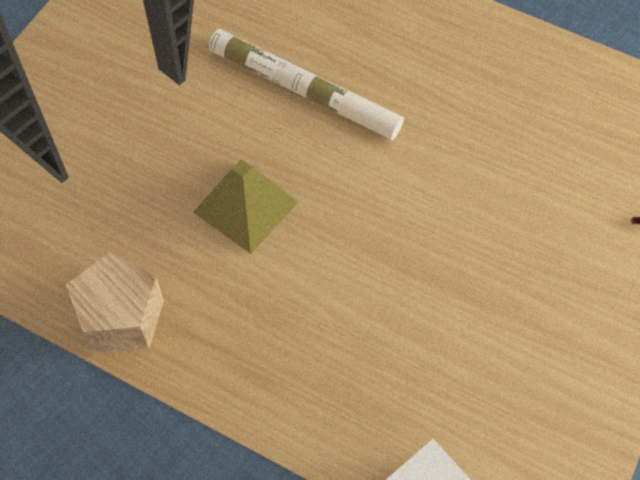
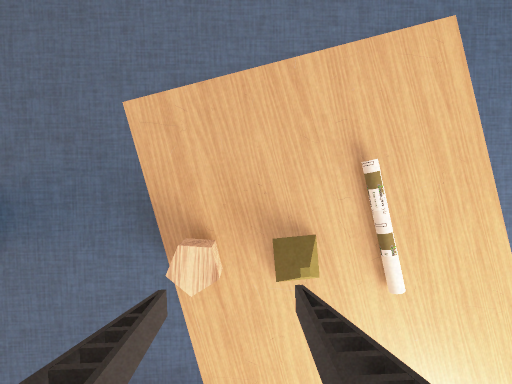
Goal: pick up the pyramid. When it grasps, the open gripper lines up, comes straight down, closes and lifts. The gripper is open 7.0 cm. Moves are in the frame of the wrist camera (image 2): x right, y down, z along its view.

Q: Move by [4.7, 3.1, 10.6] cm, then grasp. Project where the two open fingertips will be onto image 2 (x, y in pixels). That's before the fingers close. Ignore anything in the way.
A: [254, 289] and [328, 287]

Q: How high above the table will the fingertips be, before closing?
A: 3.7 cm

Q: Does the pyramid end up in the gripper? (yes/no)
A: no

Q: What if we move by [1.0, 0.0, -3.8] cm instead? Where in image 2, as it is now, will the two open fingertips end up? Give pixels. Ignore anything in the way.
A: [161, 340] and [332, 333]

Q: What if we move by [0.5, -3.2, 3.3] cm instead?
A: [190, 234] and [295, 231]

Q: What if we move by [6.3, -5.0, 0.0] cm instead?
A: [282, 210] and [409, 206]

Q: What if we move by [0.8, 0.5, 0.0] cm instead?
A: [182, 311] and [310, 306]

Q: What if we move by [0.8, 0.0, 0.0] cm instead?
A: [181, 302] and [310, 298]

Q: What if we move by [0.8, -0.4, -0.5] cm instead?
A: [178, 299] and [310, 294]

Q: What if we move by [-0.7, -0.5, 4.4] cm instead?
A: [177, 270] and [276, 267]

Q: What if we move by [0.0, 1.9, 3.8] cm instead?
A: [184, 308] and [287, 304]
